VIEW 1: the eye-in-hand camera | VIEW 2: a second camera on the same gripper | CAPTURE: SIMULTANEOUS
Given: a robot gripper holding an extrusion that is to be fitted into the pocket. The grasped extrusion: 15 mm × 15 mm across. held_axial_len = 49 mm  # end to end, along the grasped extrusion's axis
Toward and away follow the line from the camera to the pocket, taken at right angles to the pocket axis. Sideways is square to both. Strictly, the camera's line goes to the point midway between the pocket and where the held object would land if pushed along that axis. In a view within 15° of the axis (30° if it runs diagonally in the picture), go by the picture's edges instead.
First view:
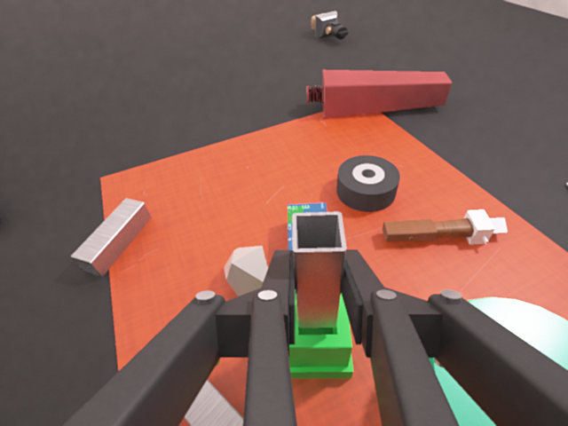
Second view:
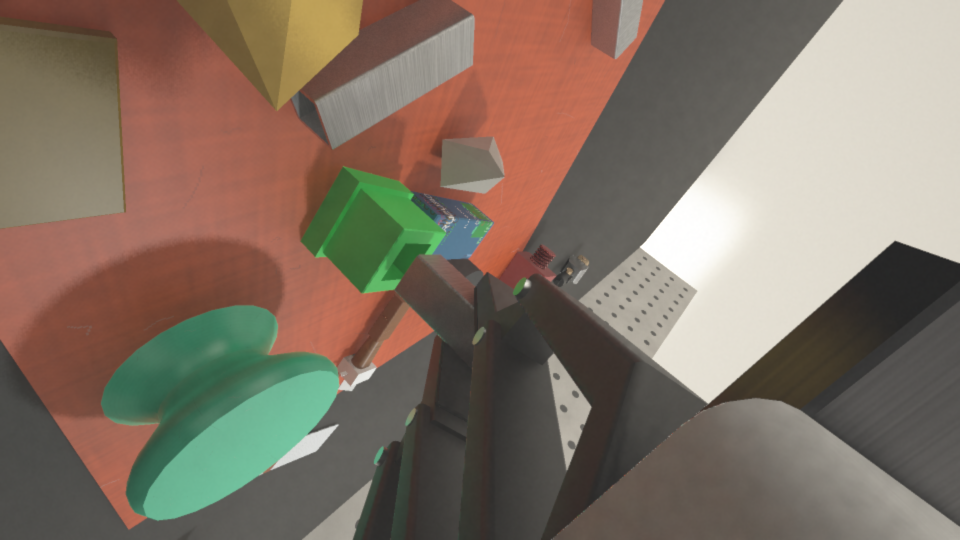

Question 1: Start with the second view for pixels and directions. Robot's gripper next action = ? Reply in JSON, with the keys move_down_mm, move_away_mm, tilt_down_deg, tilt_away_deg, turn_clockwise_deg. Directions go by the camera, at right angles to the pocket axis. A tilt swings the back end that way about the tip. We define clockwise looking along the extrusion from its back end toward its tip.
{"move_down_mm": 0.2, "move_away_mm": -0.1, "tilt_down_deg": 0, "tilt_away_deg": 0, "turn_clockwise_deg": 0}
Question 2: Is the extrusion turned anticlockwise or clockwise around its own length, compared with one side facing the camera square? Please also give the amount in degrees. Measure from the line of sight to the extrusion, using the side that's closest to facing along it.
Anticlockwise, 24°
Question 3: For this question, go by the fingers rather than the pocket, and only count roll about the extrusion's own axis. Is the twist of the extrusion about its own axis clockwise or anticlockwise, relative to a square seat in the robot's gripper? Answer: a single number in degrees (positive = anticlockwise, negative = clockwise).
0
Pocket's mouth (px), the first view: (316, 316)
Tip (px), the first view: (316, 309)
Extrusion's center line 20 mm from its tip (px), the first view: (317, 282)
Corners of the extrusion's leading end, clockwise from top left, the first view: (297, 293), (333, 292), (337, 327), (297, 327)
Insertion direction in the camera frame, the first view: [0.06, 0.69, 0.72]
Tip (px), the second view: (418, 272)
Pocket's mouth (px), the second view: (407, 262)
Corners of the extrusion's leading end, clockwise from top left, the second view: (417, 254), (442, 254), (419, 287), (393, 291)
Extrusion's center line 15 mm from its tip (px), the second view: (449, 302)
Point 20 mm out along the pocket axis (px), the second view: (447, 301)
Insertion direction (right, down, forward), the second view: [-0.71, -0.64, 0.30]
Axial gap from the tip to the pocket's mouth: 5.5 mm
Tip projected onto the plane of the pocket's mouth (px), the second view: (407, 261)
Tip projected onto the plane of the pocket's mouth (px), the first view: (316, 315)
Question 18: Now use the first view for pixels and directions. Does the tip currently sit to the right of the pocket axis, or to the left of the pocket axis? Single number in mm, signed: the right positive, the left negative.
-0.2
